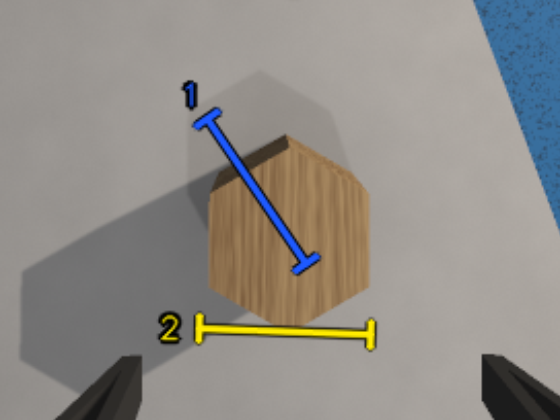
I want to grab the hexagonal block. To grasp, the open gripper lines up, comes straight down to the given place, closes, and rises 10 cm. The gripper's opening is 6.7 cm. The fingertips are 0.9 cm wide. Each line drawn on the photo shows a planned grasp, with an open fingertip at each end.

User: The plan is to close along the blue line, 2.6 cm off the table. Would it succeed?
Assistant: No.
